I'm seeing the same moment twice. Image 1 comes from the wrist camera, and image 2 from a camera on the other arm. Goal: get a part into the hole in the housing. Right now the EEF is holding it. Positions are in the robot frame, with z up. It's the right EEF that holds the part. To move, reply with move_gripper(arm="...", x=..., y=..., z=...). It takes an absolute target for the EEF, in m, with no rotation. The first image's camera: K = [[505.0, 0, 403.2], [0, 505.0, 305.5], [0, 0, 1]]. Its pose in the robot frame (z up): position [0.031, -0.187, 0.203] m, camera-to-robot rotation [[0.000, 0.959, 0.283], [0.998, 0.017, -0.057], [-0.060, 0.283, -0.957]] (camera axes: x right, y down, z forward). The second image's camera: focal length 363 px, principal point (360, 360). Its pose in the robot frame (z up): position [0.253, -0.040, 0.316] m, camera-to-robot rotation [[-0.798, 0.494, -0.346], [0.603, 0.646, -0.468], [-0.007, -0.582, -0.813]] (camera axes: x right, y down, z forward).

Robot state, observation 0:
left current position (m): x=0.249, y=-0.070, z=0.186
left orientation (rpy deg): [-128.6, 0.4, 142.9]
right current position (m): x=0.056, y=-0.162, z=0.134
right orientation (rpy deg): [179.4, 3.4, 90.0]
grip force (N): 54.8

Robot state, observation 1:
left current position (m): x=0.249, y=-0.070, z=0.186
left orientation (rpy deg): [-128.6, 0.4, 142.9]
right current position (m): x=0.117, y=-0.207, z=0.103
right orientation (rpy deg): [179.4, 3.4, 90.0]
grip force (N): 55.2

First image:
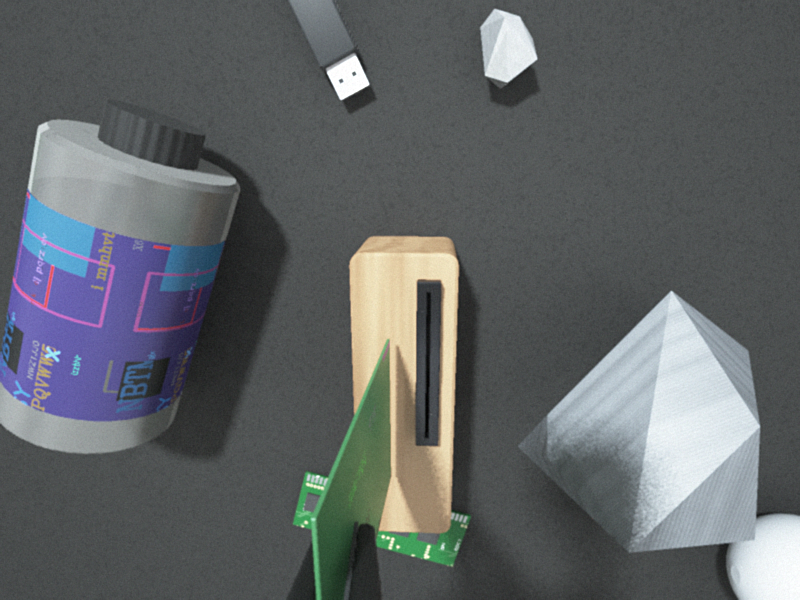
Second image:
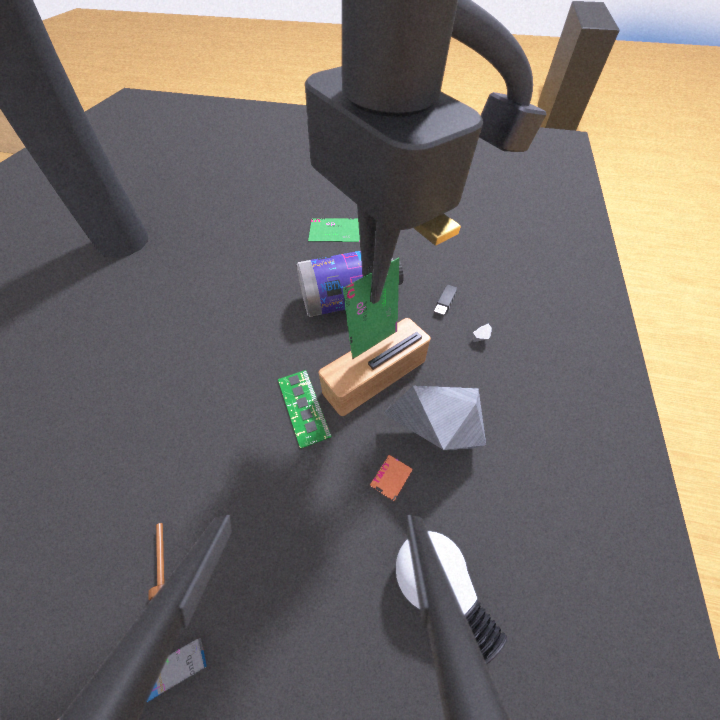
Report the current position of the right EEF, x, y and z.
x=0.117, y=-0.207, z=0.103
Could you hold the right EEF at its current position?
move_gripper(arm="right", x=0.117, y=-0.207, z=0.103)
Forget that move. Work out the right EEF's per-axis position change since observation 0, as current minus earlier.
x=0.061, y=-0.045, z=-0.031
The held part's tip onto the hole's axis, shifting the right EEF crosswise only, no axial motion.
move_gripper(arm="right", x=0.102, y=-0.194, z=0.103)
